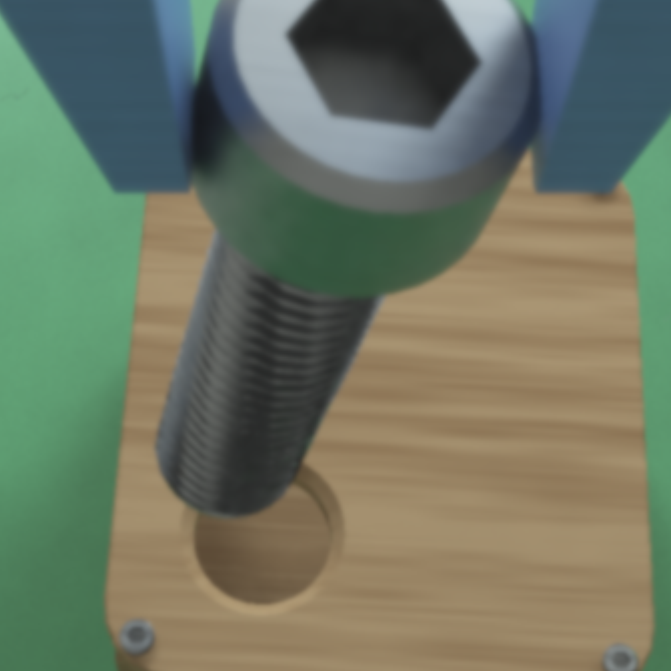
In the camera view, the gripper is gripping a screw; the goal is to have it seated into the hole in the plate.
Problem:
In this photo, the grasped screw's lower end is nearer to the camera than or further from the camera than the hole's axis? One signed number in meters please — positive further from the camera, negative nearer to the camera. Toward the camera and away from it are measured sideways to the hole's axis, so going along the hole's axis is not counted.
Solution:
0.000
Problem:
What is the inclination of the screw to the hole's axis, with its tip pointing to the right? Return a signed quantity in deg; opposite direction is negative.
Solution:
-9.1
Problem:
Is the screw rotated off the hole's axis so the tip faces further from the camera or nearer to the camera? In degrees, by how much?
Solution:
0.5 degrees nearer
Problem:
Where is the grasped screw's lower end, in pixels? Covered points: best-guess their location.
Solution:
(227, 450)
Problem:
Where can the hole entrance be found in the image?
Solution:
(262, 531)
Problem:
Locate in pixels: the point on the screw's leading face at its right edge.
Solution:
(293, 452)
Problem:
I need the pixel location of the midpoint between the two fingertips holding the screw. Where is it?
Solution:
(361, 128)
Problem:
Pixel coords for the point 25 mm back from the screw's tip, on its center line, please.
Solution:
(255, 377)
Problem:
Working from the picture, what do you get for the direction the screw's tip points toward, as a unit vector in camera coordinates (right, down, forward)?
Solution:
[-0.18, 0.52, 0.84]
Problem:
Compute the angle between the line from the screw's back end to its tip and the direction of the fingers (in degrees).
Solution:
10.7
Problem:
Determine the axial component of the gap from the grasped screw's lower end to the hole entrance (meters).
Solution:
0.036
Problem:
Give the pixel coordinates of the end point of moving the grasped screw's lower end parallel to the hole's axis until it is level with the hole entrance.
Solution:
(231, 534)
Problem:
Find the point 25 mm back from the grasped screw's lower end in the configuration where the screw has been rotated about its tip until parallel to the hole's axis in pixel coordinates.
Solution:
(223, 378)
